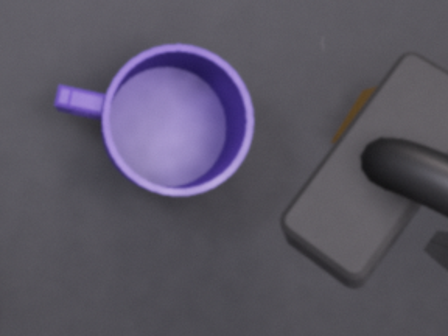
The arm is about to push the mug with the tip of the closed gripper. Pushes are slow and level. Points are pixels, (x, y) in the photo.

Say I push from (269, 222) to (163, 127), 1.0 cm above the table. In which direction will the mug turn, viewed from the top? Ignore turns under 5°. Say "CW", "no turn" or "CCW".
no turn
